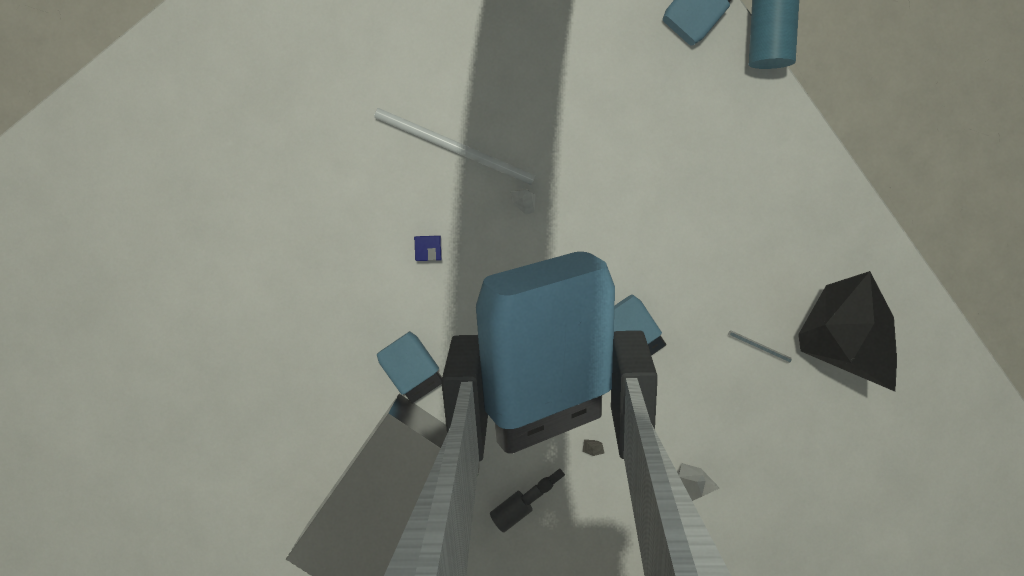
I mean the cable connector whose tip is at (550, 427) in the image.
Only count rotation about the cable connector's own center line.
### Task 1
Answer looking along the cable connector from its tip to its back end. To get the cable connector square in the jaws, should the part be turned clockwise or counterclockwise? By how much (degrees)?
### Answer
30° counterclockwise
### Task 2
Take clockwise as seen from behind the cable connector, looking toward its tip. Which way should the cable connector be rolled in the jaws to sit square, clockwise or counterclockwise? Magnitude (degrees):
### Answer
30° clockwise
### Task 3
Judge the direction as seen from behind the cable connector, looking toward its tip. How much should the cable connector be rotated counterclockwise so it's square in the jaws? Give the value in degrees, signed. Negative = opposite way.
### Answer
-30
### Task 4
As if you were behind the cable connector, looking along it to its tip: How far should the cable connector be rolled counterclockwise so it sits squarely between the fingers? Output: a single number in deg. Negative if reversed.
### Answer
-30
